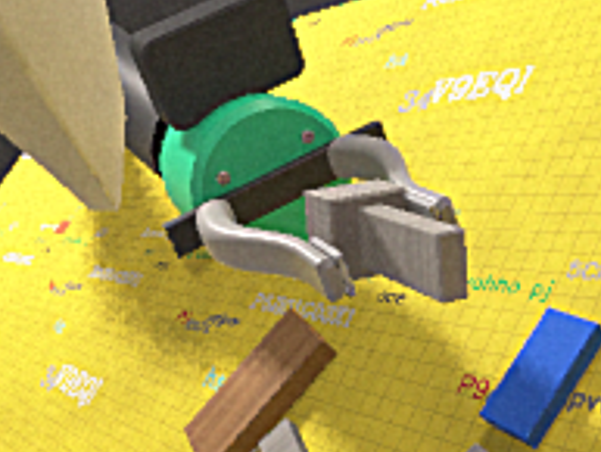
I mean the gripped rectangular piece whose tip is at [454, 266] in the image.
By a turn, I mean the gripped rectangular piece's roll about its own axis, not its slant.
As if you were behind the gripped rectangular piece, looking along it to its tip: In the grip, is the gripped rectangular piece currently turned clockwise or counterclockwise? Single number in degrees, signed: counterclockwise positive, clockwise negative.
18
